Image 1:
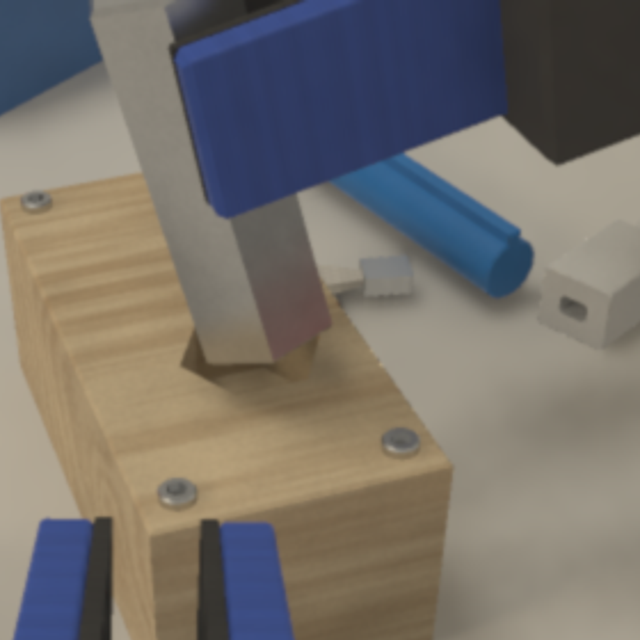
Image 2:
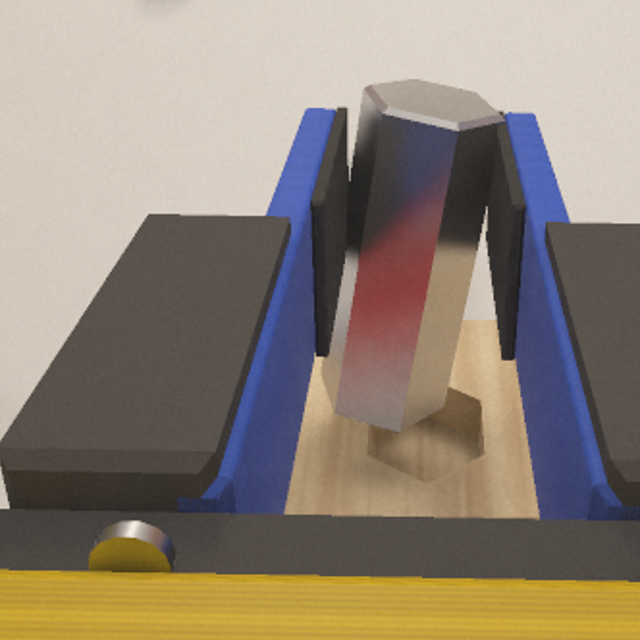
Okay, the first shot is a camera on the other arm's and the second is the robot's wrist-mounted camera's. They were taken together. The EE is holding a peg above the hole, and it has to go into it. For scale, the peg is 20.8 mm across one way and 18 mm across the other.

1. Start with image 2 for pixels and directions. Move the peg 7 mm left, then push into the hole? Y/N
No. That move goes the wrong way. Swing the peg's rear end 10.4 deg left and 12.8 deg toward the camera, pivoting on its lower end. Roll it 17.1 deg clockwise, as seen from its rear end. Move the peg 7 mm right. Then guide it straight in.
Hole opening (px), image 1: (250, 351)
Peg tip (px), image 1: (267, 330)
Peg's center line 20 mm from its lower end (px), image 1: (227, 202)
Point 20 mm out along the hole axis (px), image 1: (250, 231)
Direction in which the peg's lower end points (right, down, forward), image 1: [0.31, 0.74, 0.60]
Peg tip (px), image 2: (380, 393)
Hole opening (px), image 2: (425, 426)
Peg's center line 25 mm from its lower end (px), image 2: (405, 258)
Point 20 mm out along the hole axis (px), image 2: (425, 342)
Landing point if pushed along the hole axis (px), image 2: (382, 426)
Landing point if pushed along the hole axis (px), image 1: (266, 378)

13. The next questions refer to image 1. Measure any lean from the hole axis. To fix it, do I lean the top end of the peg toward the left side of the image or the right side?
Right side

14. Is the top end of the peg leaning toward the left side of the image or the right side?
Left side
